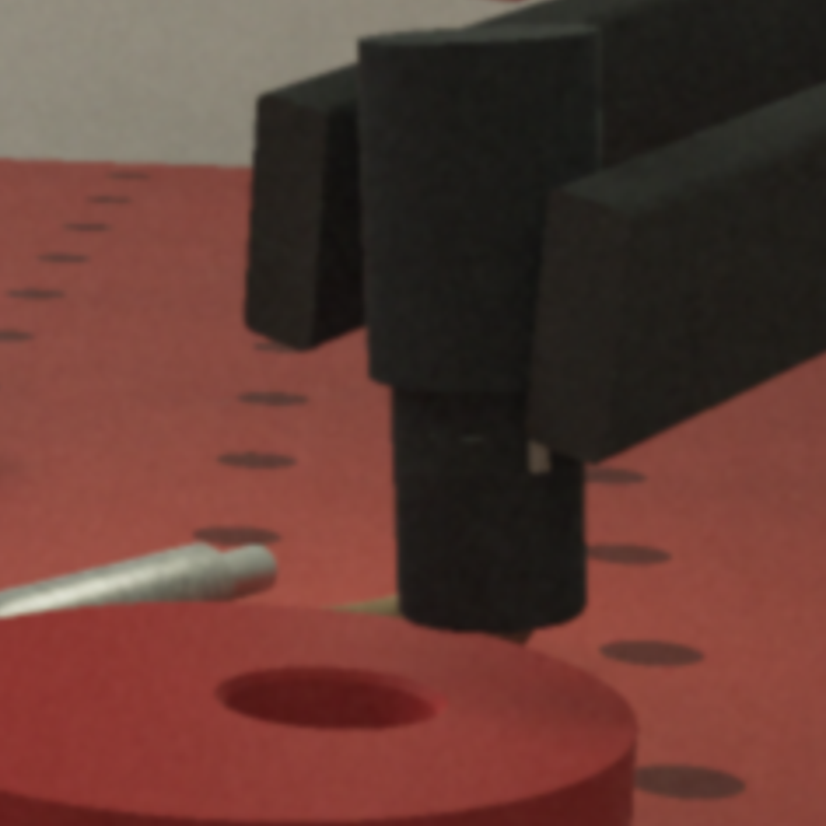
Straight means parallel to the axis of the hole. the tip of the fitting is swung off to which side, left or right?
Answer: right
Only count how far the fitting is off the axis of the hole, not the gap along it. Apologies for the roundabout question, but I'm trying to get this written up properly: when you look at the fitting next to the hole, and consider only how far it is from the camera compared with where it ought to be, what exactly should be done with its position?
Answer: Move it closer to the camera
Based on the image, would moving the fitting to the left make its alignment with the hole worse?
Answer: No
